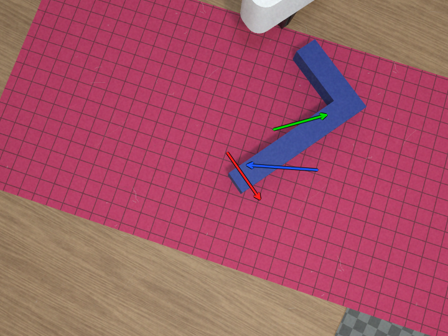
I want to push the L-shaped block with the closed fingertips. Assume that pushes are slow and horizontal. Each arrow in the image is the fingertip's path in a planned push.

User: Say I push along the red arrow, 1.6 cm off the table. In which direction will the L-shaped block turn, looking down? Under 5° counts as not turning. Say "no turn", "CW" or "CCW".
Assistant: CCW
